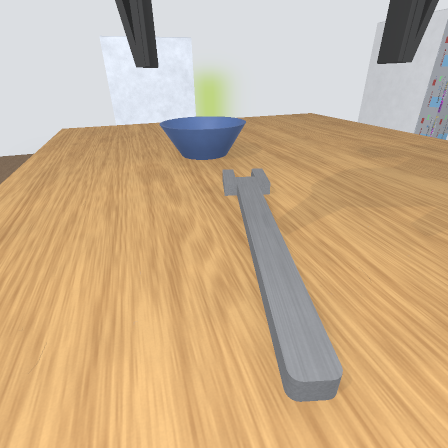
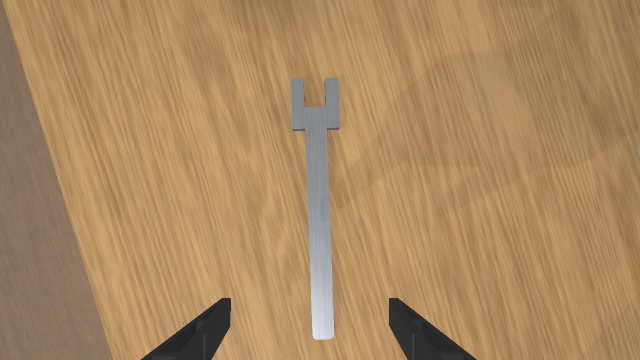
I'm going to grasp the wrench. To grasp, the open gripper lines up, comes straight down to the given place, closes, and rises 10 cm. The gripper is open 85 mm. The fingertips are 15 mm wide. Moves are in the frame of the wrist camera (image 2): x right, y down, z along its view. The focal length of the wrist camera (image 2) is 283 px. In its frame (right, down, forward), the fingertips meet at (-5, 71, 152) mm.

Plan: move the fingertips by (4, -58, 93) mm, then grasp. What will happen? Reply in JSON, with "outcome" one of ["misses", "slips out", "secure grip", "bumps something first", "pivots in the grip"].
{"outcome": "secure grip"}

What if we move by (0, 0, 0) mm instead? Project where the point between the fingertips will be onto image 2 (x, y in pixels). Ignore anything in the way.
(309, 311)

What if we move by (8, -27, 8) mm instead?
(324, 258)

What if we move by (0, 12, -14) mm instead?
(309, 348)

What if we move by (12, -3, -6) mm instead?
(332, 310)

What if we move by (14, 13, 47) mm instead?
(332, 298)

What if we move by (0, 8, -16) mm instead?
(309, 343)

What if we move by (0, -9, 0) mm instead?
(310, 294)

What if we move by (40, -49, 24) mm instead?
(375, 215)
